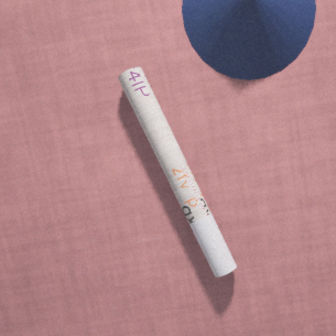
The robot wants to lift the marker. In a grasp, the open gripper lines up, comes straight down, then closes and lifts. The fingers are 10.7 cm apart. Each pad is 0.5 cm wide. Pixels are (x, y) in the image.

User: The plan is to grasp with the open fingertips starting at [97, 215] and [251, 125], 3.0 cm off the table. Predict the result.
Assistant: The fingers miss it, and close on air.
